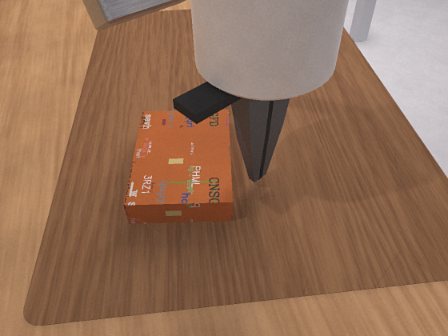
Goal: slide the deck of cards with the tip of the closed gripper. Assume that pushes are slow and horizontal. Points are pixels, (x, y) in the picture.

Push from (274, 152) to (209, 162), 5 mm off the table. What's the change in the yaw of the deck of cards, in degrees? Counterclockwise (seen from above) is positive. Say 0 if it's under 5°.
0
